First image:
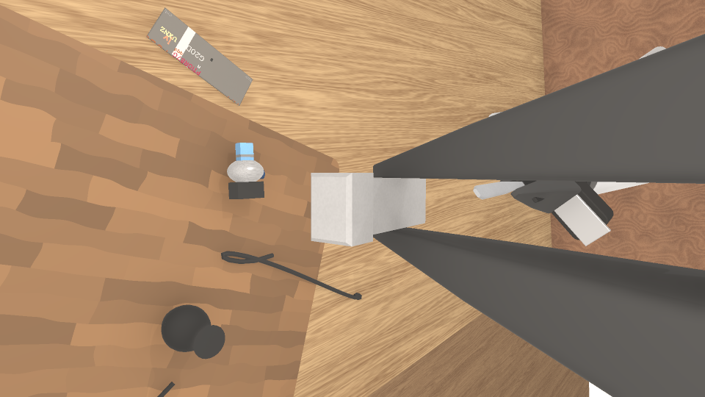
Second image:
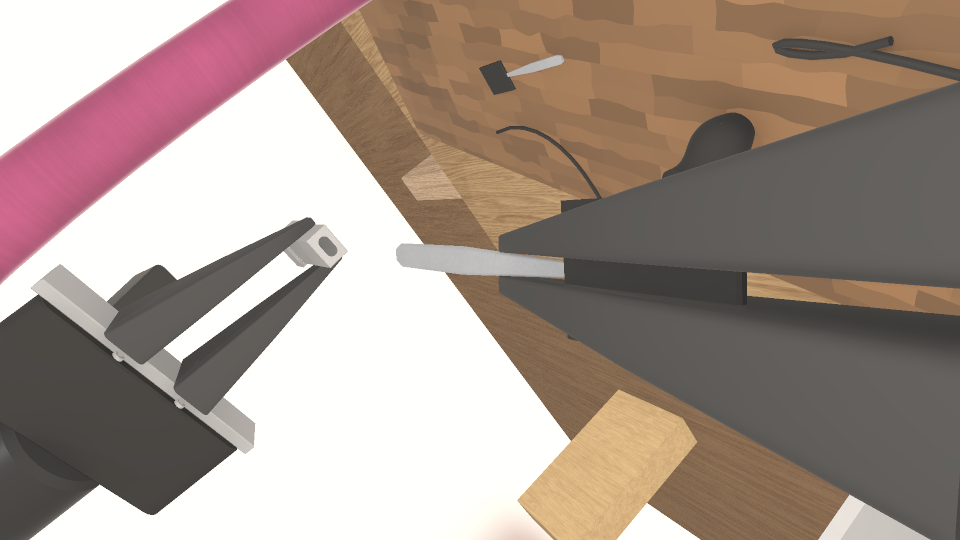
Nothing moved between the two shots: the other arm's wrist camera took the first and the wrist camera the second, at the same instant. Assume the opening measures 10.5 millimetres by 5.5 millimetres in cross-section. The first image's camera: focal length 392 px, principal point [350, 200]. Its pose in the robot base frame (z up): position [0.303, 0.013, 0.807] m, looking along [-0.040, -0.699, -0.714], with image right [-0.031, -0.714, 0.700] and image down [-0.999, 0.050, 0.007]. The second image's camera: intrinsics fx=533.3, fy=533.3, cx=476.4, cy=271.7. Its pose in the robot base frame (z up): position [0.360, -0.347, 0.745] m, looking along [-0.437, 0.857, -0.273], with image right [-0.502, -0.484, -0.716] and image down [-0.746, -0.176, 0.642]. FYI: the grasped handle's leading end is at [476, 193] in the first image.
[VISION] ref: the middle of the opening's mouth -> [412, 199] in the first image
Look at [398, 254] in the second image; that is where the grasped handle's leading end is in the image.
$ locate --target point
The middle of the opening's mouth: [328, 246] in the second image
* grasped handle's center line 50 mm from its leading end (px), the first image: [506, 187]
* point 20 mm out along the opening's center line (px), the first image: [434, 197]
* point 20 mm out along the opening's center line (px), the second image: [345, 248]
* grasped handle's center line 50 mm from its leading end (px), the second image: [477, 261]
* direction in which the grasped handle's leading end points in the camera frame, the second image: [-0.55, -0.07, 0.83]
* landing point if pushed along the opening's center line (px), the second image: [326, 247]
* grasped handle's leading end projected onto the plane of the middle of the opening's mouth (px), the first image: [413, 199]
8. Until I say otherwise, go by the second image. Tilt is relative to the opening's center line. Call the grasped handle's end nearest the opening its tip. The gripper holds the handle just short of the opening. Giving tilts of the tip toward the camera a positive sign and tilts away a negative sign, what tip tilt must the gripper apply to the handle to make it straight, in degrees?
+3°
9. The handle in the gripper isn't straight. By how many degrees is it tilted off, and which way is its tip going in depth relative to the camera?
3°, tip away from the camera
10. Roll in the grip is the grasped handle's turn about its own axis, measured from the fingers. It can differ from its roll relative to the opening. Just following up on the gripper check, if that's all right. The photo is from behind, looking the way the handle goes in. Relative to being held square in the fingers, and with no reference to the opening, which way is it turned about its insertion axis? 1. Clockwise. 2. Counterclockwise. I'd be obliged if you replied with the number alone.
2
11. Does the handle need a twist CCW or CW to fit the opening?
It needs a 37° twist CCW.
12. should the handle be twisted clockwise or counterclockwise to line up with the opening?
counterclockwise
